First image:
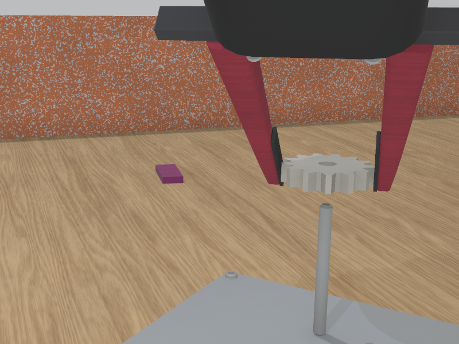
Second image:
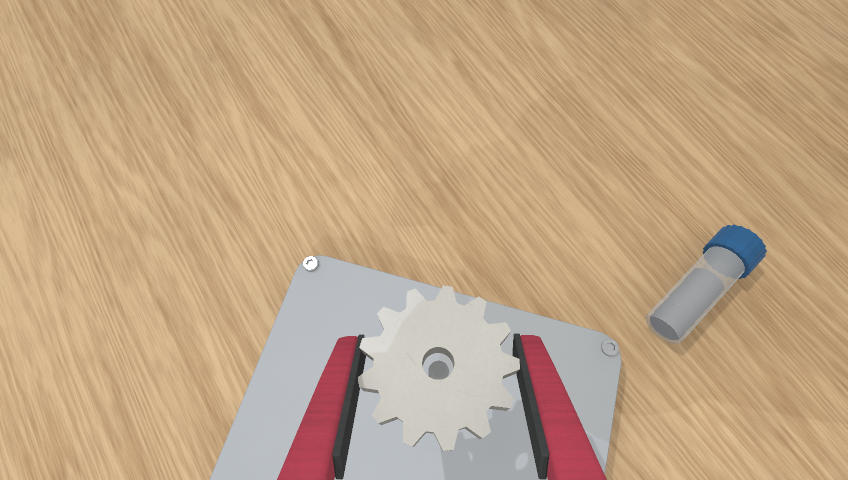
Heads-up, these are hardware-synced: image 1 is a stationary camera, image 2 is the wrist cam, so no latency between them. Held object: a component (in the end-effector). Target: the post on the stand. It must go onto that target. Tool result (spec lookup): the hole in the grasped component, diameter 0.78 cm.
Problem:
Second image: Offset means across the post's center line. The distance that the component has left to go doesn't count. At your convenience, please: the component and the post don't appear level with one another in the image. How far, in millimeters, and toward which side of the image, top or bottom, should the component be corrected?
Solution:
Toward the top, 1 mm
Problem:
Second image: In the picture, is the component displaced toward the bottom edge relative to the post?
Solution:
Yes
